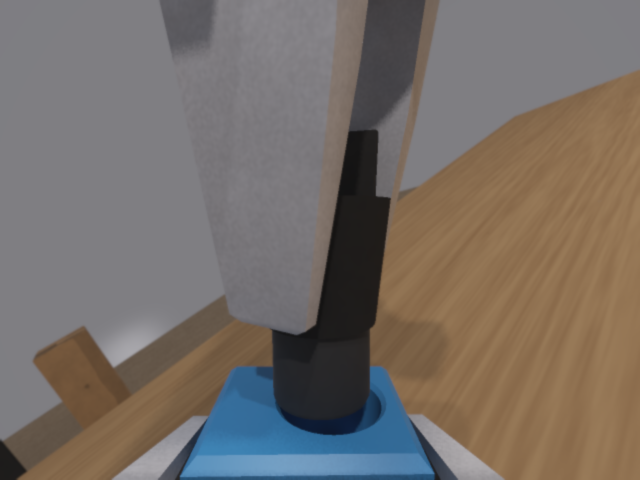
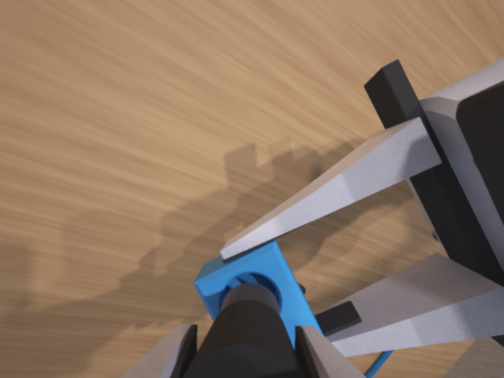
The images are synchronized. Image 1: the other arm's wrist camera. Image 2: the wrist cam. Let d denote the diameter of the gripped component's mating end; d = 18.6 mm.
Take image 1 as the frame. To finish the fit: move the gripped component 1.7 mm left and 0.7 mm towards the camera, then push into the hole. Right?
No. That move goes the wrong way. Tilt the gripped component's rear end 2.1° towards the camera, pivoting on its tip. Move the gripped component 1.7 mm right and 0.7 mm towards the camera. Then guide it straight in.

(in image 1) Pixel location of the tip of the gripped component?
(321, 392)

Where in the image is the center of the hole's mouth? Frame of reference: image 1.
(330, 397)

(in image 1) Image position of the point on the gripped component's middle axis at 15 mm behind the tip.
(320, 317)

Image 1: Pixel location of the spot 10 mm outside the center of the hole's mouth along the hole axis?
(331, 347)

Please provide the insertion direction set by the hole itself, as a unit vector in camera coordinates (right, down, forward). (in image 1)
[-0.01, 0.99, 0.10]

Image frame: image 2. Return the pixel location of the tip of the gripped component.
(250, 309)

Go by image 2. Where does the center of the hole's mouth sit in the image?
(250, 302)

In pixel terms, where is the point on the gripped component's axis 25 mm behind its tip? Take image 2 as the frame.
(246, 364)

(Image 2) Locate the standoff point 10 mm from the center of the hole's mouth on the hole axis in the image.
(249, 318)

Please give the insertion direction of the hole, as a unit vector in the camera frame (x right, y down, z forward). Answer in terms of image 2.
[0.00, -0.03, 1.00]

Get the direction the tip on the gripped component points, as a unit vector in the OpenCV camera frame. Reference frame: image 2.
[0.03, -0.06, 1.00]

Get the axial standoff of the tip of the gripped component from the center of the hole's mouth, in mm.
0.5 mm

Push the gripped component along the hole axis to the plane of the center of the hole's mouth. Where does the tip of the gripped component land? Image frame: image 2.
(250, 308)

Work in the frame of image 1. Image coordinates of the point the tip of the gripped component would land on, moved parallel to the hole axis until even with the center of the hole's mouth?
(321, 395)
